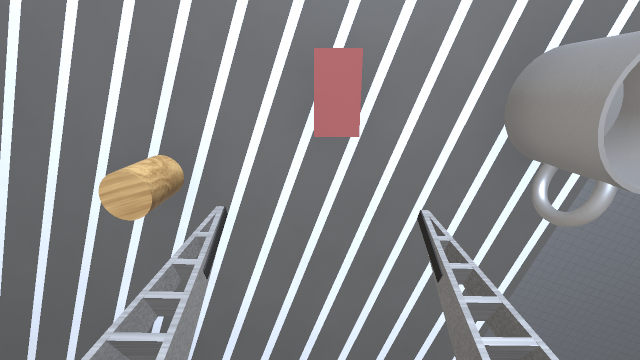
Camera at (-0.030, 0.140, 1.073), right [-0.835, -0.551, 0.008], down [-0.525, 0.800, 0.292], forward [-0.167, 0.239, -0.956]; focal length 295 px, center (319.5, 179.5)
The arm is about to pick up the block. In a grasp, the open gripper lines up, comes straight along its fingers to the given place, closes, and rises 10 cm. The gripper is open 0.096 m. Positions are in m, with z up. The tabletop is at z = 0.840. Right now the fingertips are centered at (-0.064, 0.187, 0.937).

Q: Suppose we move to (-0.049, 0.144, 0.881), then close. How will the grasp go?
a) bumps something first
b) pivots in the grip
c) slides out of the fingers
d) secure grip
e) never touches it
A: e

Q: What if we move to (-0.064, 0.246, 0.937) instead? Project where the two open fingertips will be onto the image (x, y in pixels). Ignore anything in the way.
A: (175, 294) and (351, 296)

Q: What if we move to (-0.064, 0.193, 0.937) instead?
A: (221, 219) and (411, 223)

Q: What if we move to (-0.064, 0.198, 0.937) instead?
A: (215, 228) and (404, 231)

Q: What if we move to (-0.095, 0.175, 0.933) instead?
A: (292, 218) and (475, 222)

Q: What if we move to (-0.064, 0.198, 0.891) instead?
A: (238, 196) and (384, 199)

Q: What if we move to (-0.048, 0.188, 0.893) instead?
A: (223, 171) and (374, 174)

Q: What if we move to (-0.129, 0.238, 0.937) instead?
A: (284, 336) and (449, 338)
